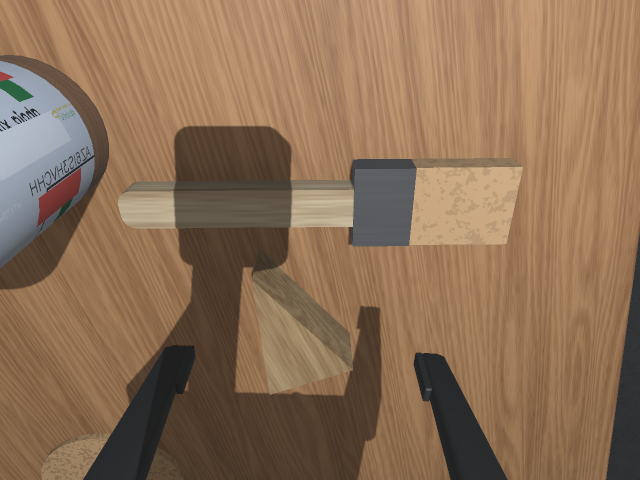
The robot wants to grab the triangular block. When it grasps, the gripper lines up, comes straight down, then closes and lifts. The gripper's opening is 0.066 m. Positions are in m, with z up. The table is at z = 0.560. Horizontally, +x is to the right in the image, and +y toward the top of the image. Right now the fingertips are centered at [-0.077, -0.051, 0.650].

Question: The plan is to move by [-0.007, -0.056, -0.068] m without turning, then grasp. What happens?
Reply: It's held firmly, and lifts cleanly.

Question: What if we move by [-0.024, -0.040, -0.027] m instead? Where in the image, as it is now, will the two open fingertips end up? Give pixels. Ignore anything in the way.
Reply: [165, 379] and [332, 384]

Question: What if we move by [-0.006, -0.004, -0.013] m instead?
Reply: [187, 333] and [386, 340]

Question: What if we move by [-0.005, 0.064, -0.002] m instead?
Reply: [141, 139] and [420, 150]

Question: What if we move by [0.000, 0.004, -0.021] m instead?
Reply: [208, 298] and [403, 305]
